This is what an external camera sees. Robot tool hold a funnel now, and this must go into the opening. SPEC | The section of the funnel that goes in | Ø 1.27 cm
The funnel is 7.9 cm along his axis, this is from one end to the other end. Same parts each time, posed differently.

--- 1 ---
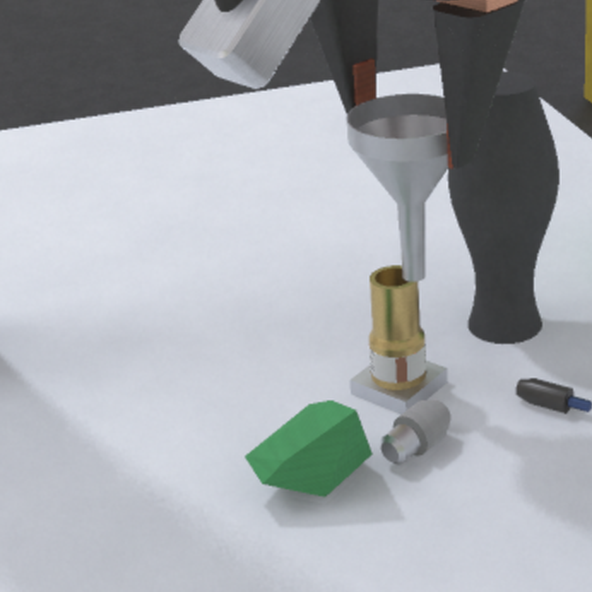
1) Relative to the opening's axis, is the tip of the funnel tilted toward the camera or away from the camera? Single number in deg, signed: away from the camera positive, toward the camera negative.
0

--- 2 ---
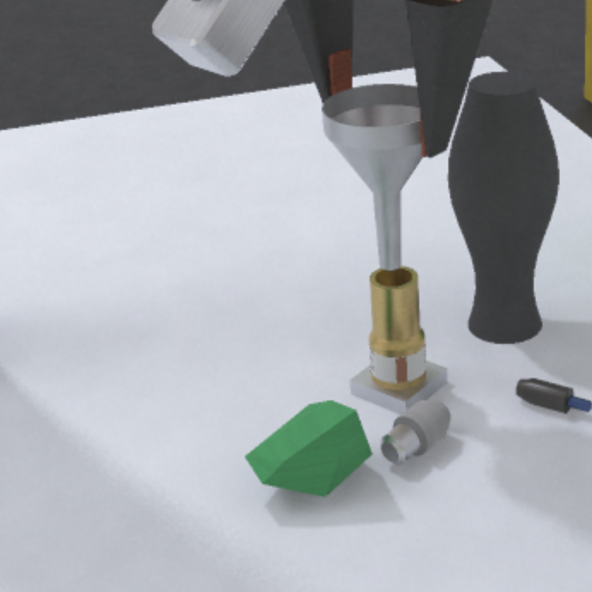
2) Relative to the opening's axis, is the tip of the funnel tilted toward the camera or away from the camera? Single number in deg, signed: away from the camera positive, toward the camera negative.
0

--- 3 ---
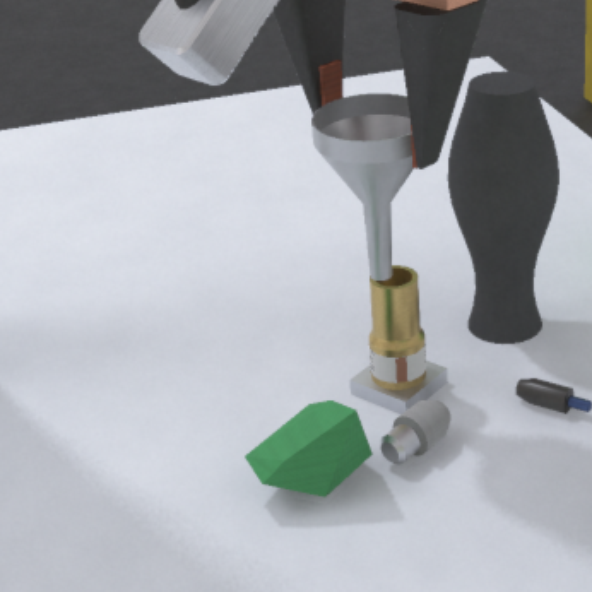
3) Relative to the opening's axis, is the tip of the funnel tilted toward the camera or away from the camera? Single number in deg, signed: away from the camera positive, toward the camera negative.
+1

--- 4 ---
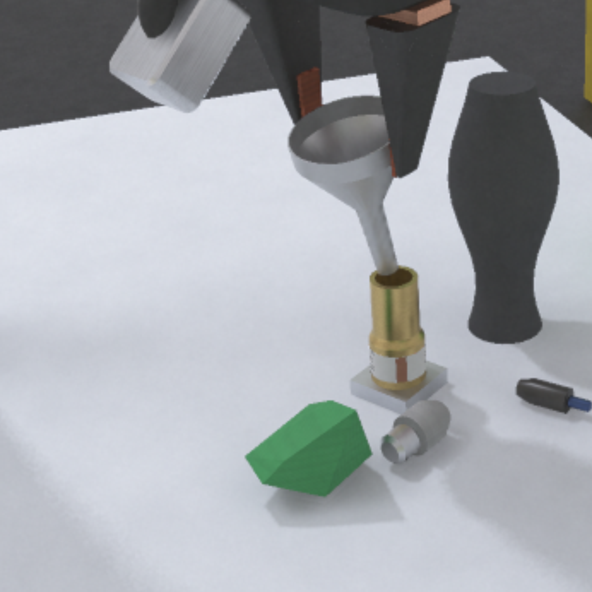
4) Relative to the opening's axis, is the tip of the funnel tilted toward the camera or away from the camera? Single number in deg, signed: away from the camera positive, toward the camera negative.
+10
